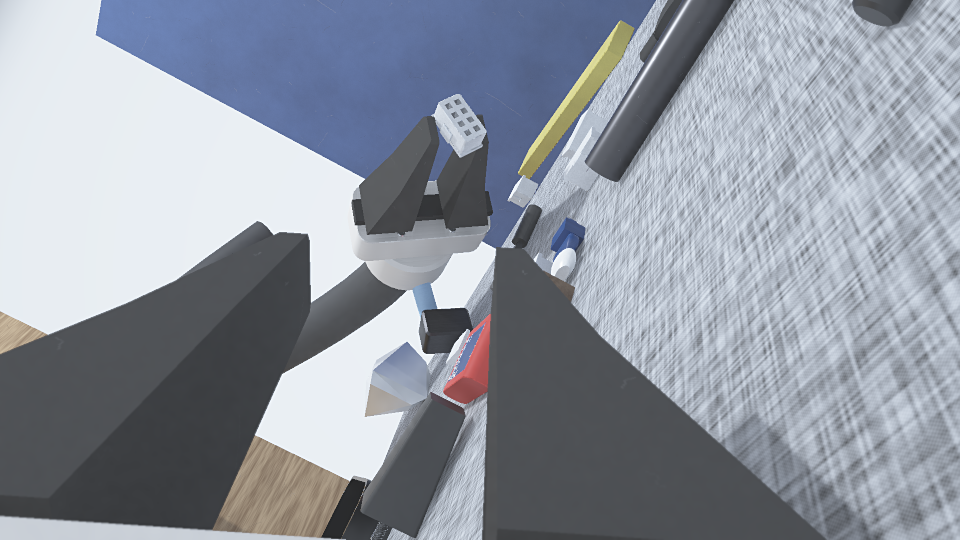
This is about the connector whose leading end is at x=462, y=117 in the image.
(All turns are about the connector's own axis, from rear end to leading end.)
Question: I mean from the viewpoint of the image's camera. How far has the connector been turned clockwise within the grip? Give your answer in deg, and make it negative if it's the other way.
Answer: -24
